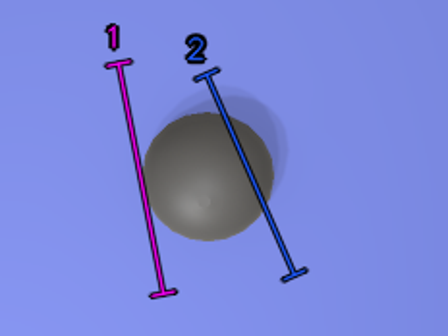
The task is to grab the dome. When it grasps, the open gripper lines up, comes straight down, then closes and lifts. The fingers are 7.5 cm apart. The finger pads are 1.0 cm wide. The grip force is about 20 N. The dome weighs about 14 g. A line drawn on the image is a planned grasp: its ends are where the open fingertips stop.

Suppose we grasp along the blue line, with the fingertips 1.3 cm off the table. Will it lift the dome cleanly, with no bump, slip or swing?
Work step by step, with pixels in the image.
Open fingertips: (206, 74) and (294, 275)
Way in: clear.
The fingers overlap it by 0.7 cm from their tips.
They meet a corner or a slope.
That's too steep for friction to hold.
Answer: No
